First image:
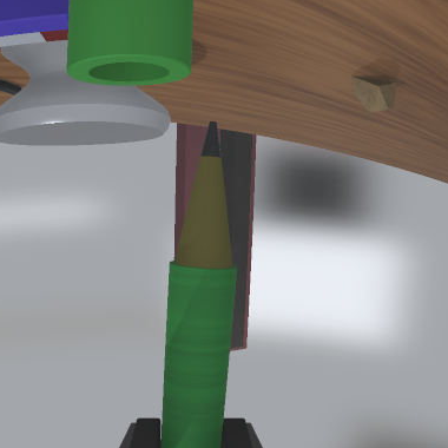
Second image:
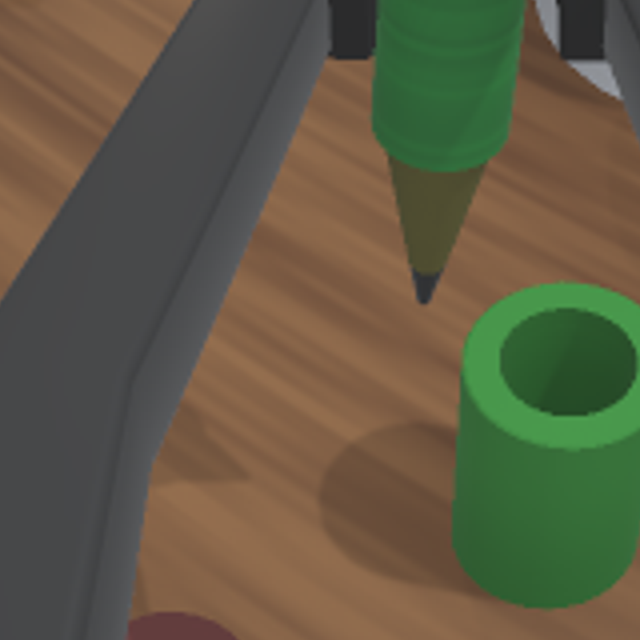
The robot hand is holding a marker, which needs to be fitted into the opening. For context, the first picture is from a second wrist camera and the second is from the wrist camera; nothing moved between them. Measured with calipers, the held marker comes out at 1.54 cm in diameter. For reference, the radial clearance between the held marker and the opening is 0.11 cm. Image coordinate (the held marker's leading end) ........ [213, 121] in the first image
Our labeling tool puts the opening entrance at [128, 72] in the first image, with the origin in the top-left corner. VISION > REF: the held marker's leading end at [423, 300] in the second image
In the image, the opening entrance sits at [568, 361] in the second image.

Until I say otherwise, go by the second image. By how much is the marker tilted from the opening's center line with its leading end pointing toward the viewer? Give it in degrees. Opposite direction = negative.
1.5
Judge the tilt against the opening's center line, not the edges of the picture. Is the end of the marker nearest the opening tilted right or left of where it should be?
left
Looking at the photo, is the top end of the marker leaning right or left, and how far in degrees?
Right, 2.1°
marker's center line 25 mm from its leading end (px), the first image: [205, 230]
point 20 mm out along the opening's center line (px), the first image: [127, 157]
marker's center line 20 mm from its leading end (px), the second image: [433, 196]
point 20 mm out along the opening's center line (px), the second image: [581, 268]
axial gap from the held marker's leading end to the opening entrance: 11 mm
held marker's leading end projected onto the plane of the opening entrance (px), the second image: [422, 352]
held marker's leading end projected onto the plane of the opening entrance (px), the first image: [214, 74]
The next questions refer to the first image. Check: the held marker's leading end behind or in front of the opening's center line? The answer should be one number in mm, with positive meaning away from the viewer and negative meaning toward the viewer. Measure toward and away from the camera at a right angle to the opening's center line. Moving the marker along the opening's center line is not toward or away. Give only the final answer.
0
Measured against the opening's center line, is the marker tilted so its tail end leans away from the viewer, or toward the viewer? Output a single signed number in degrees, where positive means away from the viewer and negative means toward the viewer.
1.4
